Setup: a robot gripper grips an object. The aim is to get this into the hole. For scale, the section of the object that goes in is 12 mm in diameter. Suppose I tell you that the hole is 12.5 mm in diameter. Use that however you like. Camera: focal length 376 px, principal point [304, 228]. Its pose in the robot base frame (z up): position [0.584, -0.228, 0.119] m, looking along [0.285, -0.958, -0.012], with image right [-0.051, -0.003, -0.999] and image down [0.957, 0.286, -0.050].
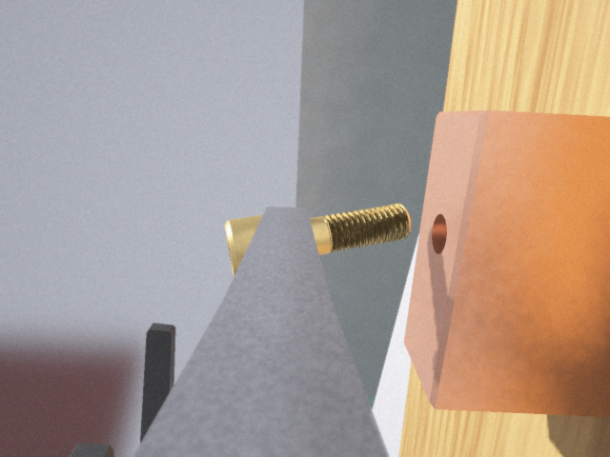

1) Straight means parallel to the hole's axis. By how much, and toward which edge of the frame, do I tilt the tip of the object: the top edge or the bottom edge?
12° toward the bottom edge

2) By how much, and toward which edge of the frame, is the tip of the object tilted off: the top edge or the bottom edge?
12° toward the top edge

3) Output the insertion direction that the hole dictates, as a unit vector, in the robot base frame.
[0.00, 0.00, -1.00]

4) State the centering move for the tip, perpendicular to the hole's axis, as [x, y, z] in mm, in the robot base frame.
[1.7, 6.9, 0.0]

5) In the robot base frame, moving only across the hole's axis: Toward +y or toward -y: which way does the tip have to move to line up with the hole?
+y

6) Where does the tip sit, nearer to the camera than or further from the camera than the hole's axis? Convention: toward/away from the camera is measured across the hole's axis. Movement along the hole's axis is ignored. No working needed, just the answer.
Further

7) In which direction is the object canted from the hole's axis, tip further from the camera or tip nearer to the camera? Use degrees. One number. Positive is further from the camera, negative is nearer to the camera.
13

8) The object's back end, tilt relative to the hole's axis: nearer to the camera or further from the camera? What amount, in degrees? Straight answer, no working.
13 deg nearer

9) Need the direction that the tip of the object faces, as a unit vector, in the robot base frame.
[-0.14, -0.27, -0.95]

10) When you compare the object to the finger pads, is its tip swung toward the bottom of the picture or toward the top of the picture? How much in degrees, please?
6 deg up
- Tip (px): [401, 221]
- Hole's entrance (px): [439, 233]
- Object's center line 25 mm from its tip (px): [329, 234]
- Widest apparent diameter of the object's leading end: 35 px
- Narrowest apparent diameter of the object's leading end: 17 px
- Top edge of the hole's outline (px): [440, 213]
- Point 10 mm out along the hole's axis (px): [406, 232]
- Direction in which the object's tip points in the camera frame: [0.96, -0.17, 0.23]
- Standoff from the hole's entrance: 10.0 mm
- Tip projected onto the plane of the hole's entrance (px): [432, 222]
